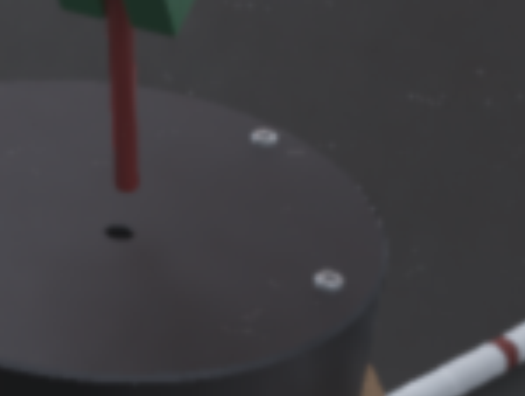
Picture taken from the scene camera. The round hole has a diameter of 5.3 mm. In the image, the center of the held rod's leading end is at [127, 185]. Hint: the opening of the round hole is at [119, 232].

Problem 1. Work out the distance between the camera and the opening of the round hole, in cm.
32.9 cm

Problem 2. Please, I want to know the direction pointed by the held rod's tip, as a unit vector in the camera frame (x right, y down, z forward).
[0.13, 0.67, 0.73]

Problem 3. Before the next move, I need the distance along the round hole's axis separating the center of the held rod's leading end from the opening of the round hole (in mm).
8.9 mm

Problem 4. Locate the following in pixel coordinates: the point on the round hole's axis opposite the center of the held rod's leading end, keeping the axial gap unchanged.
[124, 189]

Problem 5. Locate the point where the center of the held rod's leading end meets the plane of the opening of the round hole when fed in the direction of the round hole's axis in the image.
[122, 227]

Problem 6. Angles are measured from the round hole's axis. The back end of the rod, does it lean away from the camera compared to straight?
No

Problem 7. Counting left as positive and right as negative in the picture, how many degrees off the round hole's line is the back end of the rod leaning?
5°

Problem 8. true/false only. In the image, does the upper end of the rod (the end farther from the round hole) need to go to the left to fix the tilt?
false

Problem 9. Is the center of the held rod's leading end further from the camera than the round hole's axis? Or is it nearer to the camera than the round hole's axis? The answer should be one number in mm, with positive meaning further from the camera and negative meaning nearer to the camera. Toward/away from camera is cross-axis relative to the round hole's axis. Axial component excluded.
1.8

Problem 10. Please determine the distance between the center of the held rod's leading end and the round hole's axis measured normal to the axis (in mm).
1.8 mm
